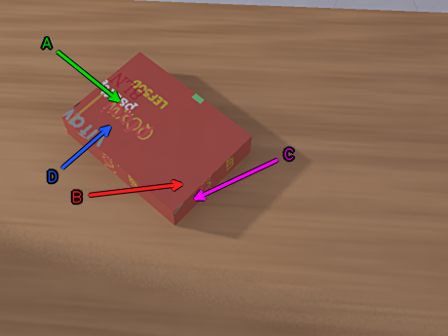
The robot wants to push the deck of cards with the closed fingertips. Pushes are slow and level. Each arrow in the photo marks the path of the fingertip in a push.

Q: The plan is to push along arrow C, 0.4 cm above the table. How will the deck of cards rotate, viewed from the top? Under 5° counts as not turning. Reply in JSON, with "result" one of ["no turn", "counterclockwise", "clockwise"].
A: {"result": "clockwise"}
